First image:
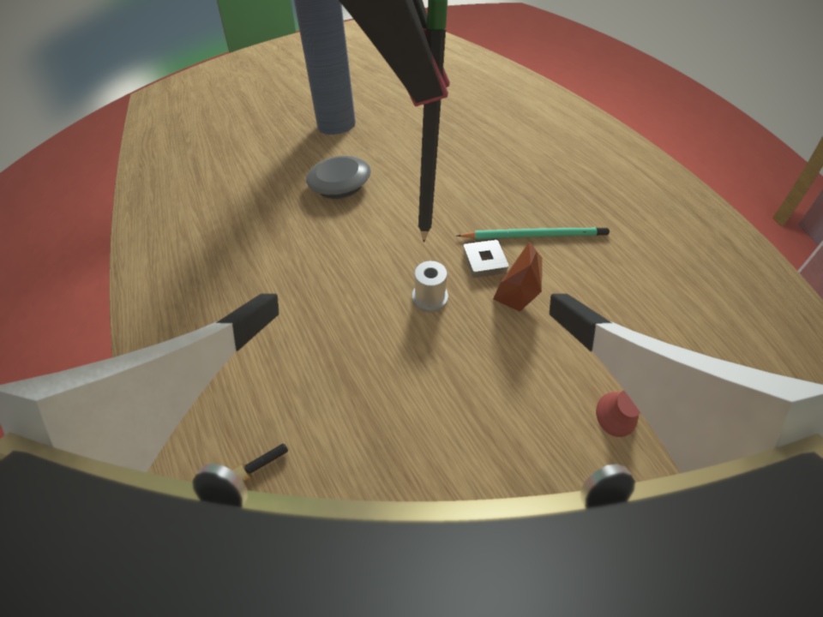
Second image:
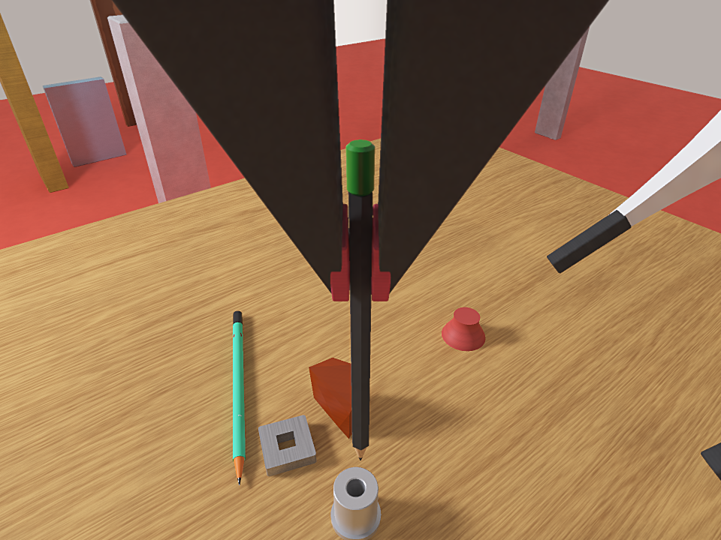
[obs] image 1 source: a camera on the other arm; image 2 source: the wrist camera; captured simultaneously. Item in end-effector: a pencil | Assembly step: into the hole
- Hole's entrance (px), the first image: [430, 272]
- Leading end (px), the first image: [423, 241]
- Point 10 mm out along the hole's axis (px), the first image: [431, 263]
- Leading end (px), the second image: [360, 459]
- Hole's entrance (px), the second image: [355, 487]
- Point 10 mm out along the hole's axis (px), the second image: [355, 476]
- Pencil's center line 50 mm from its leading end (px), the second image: [360, 382]
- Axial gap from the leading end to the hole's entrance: 31.8 mm
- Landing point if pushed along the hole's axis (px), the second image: [360, 496]
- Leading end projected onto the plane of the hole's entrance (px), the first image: [423, 274]
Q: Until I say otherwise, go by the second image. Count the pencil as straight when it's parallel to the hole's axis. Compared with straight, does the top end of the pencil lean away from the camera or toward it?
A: away
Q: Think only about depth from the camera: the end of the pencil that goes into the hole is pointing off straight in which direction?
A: Toward the camera
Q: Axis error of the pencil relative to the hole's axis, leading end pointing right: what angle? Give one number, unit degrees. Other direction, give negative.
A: 0
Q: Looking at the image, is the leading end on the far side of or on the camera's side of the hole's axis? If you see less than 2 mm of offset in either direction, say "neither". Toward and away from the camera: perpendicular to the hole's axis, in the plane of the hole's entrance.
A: Camera's side
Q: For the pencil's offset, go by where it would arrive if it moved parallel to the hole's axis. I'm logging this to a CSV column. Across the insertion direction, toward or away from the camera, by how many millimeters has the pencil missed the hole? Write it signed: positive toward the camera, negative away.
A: 4.8
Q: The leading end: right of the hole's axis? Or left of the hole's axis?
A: Right
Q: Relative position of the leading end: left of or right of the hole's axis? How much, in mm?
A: Right, 2.1 mm
